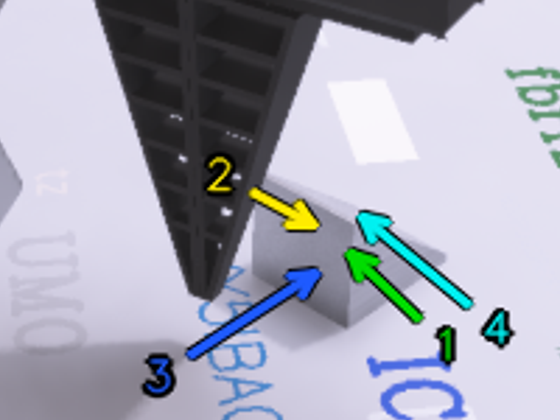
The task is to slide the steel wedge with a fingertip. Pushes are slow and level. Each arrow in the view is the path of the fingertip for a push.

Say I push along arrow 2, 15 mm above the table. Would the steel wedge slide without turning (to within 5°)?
Yes.
